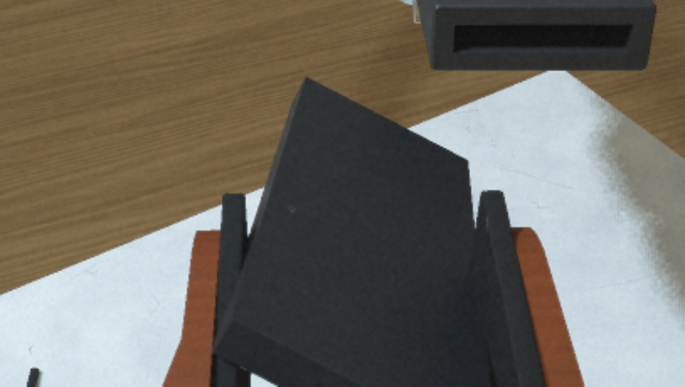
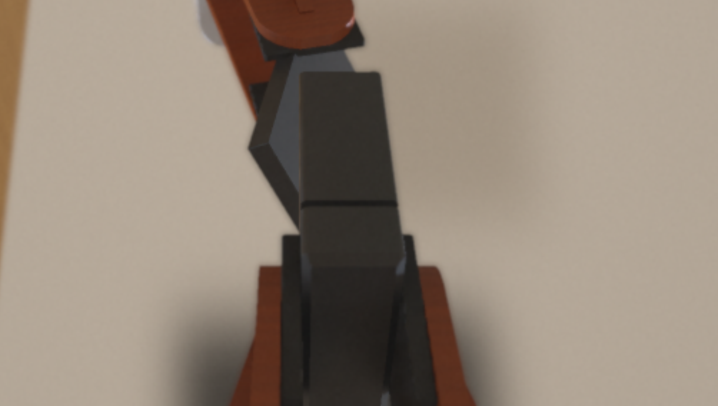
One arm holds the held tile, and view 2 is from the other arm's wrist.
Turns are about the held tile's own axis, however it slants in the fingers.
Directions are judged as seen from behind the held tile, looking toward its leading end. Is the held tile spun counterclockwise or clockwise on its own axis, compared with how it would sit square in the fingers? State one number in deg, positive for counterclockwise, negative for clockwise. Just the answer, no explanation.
-27
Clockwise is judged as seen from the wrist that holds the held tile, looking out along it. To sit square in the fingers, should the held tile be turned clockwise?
No
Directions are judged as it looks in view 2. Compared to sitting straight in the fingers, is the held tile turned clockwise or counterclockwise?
Counterclockwise
